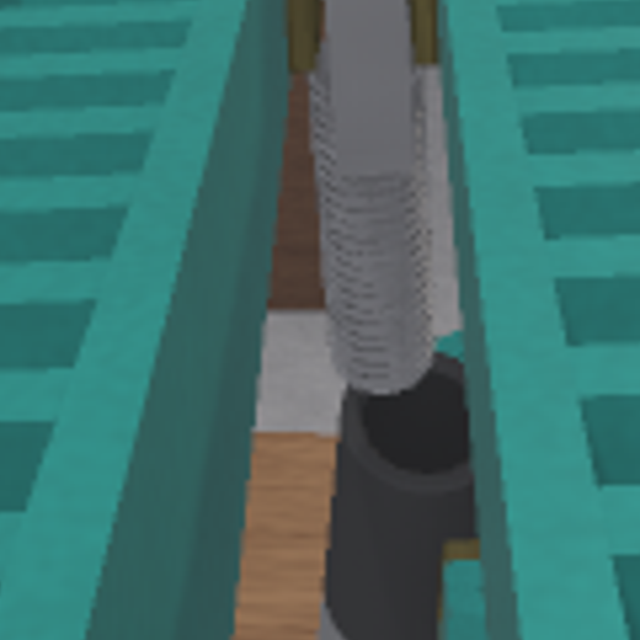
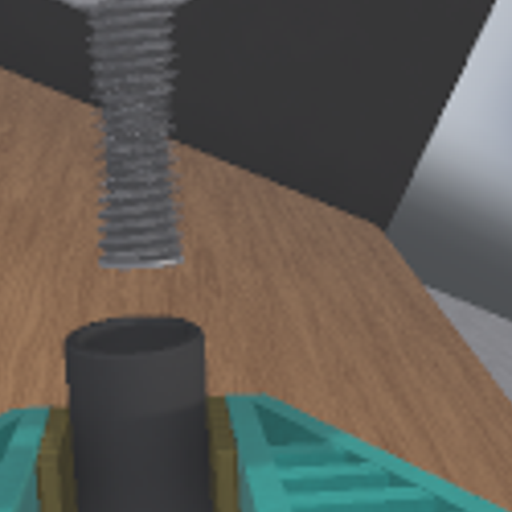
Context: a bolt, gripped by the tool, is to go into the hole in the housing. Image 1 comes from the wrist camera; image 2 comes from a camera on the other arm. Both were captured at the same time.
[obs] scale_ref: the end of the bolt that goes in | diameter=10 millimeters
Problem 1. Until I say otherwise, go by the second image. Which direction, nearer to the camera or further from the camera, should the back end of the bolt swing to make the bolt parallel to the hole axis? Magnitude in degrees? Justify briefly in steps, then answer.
If it were straight, the bolt would be seen about 77° from end-on
It's seen about 84° from end-on
Its back end leans 84 - 77 = 7° further from the camera, so its tip points nearer to the camera
So: 7° nearer

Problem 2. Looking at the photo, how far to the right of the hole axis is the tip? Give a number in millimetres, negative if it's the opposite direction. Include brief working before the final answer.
Tip at (141, 264), hole at (133, 333)
Gap along the axis ≈ 6.6 mm
Pushed straight in, it lands at (145, 322)
Its miss has a component of 12.9 px to the right
Scale that way ≈ 9.09 px/mm
Offset = 12.9 / 9.09 = 1.4 mm
So: 1.4

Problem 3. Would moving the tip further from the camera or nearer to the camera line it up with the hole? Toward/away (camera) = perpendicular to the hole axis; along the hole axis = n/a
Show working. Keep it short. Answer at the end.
The second image: tip at (141, 264), hole at (133, 333)
The first image: tip at (383, 351), hole at (422, 414)
Let g be the gap along the axis, d the offset away from the second image's camera, and s the offset to the right in the second image
s ≈ 1.4 mm
In the second image it looks 7.5 mm out along the axis: 0.96 g + 0.28 d = 7.5
In the first image it looks -4.3 mm across the axis (right is positive): -0.97 d - 0.23 s = -4.3
Solving: g = 6.6 mm, d = 4.1 mm
So: Nearer

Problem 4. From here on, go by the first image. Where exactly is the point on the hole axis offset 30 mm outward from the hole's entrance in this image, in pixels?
(454, 166)

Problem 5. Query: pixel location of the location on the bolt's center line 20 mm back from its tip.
(372, 183)

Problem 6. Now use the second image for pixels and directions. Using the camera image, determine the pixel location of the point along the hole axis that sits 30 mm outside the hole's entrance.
(114, 53)

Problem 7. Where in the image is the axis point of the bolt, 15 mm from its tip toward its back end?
(135, 127)

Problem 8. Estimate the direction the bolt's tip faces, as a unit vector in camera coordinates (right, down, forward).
[0.05, 1.00, 0.08]

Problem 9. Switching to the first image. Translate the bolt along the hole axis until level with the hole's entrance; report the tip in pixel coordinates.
(377, 402)
